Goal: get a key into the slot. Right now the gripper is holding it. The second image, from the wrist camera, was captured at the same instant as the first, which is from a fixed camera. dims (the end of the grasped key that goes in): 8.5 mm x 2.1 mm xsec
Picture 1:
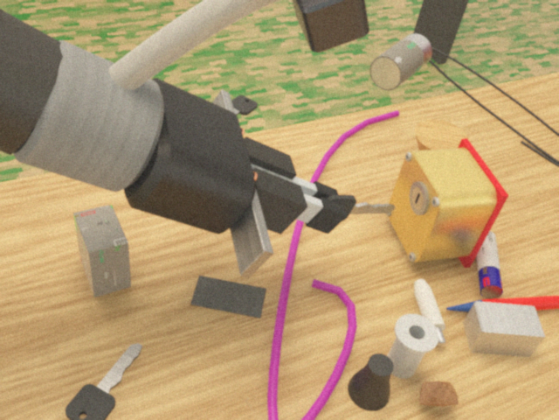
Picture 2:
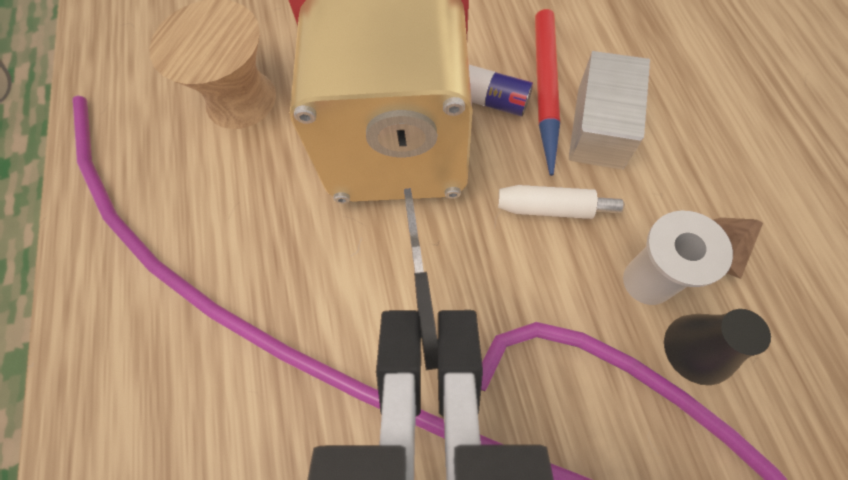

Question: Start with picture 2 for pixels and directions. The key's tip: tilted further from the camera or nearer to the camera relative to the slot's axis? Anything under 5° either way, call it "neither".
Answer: Further
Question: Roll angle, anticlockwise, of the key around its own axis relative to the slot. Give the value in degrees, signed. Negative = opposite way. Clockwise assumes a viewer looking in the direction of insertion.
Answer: -2
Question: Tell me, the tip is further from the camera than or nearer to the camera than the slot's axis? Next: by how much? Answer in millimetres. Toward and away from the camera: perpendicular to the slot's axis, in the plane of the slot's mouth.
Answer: 5.1 mm further
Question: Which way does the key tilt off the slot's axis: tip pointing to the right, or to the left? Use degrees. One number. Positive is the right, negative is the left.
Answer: -5
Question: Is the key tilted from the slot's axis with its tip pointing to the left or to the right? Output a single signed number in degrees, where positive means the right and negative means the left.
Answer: -5
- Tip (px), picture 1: (393, 207)
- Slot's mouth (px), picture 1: (417, 198)
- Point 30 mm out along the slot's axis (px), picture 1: (374, 202)
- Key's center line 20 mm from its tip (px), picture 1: (368, 208)
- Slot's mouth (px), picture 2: (401, 138)
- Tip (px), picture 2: (407, 191)
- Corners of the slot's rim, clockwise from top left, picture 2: (396, 129), (404, 129), (406, 146), (399, 146)
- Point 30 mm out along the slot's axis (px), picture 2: (402, 228)
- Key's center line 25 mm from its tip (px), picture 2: (417, 260)
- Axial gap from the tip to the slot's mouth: 15.4 mm
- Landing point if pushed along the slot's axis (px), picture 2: (406, 147)
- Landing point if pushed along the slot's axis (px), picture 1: (415, 205)
